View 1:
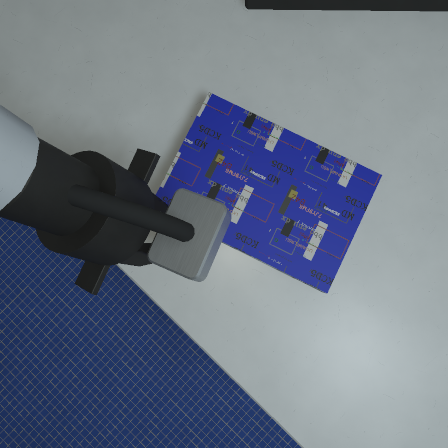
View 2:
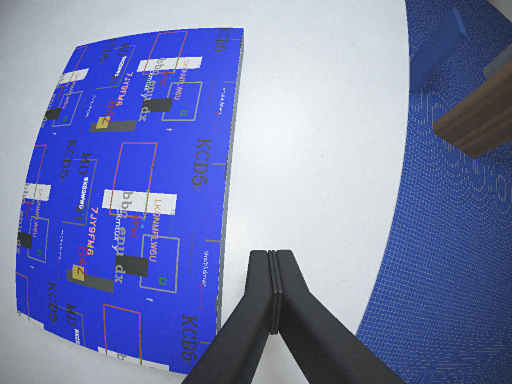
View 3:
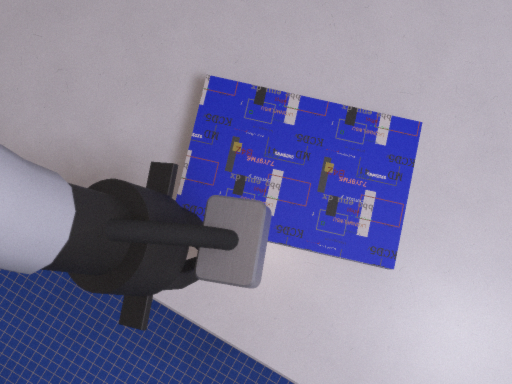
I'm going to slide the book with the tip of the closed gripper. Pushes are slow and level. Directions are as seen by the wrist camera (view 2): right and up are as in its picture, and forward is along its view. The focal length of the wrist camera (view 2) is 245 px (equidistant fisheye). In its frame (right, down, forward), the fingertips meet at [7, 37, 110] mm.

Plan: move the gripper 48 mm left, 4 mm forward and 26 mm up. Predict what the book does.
It slides along with almost no turn.

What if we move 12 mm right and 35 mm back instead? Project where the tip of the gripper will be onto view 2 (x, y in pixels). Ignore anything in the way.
[310, 302]

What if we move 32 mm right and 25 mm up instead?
[338, 218]

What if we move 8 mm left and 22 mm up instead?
[253, 226]

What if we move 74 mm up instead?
[270, 112]
